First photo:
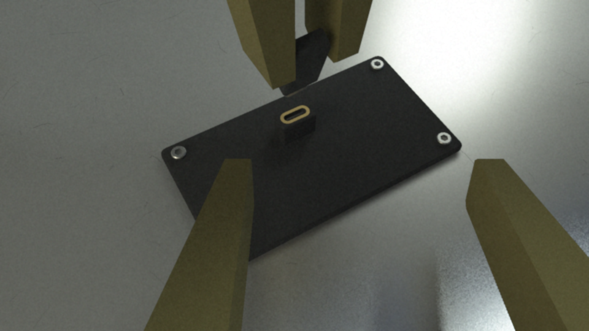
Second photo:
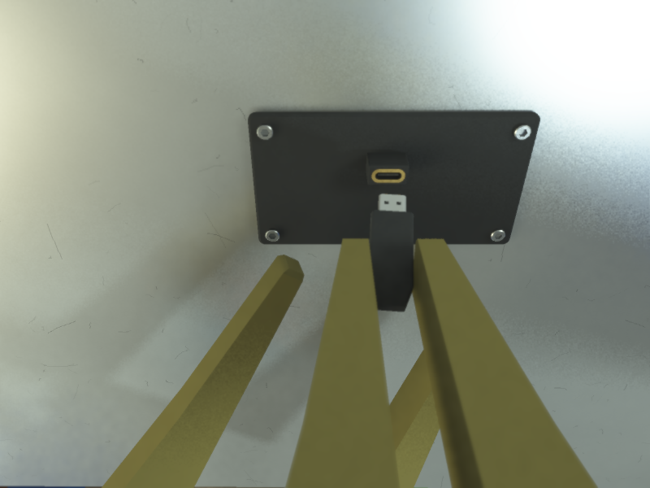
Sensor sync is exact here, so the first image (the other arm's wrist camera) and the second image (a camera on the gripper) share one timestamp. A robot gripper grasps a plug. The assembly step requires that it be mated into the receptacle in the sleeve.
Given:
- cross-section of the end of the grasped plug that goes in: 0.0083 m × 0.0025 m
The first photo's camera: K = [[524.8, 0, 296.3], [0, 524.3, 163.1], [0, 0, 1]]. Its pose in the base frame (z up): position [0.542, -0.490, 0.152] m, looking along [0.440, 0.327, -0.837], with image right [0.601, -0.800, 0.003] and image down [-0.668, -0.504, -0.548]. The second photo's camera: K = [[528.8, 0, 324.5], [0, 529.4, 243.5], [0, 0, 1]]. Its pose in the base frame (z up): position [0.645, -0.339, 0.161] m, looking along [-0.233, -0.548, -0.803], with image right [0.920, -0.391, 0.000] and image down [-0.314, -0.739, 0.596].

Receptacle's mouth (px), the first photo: (295, 114)
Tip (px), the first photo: (295, 89)
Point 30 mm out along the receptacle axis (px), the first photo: (295, 49)
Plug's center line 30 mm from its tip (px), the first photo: (307, 50)
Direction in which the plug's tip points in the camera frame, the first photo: [-0.11, 0.21, 0.97]
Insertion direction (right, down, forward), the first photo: [0.00, 0.55, 0.84]
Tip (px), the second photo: (392, 196)
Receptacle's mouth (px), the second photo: (388, 175)
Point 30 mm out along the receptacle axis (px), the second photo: (398, 230)
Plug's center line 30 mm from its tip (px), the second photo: (389, 285)
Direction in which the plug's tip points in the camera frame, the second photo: [0.09, -0.85, 0.53]
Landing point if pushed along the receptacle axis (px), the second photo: (388, 175)
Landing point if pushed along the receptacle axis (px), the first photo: (295, 114)
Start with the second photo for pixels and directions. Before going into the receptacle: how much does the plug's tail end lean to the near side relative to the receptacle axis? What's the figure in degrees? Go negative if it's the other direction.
-19.8
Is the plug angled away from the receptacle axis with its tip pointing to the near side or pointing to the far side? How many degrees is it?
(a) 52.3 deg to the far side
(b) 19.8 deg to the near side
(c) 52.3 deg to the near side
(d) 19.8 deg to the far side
b
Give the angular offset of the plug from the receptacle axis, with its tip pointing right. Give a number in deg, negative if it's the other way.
+10.0
